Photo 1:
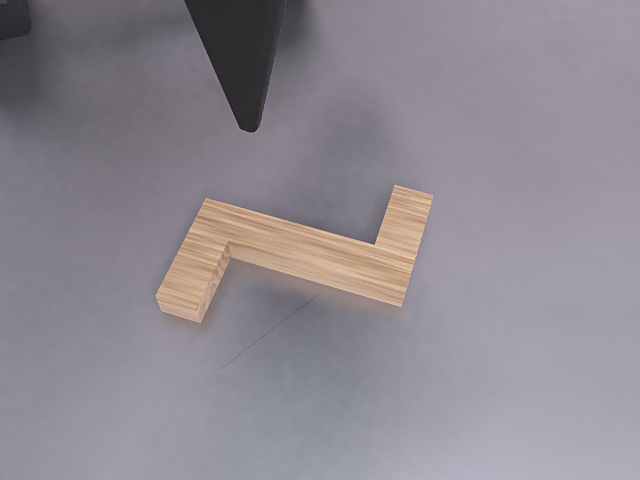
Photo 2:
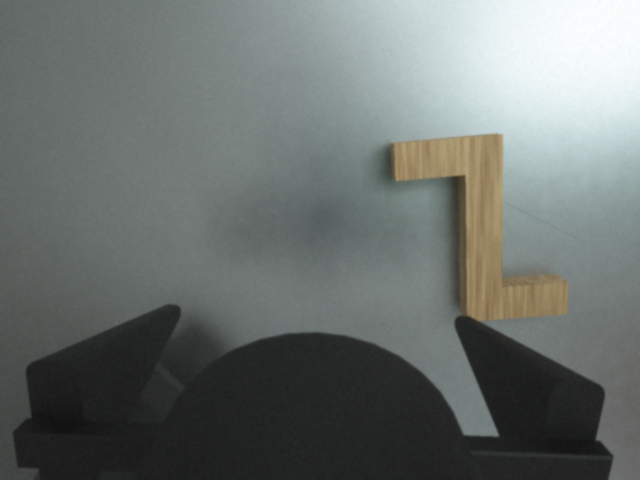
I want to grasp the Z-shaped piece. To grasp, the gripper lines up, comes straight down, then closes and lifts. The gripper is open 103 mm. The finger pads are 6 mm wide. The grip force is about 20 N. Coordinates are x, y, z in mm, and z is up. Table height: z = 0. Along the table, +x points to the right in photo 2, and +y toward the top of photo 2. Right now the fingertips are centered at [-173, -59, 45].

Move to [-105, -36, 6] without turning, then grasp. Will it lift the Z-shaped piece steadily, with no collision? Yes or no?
Yes

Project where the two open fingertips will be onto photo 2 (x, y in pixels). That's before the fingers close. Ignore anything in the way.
[356, 229] and [588, 238]

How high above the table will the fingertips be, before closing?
6 mm
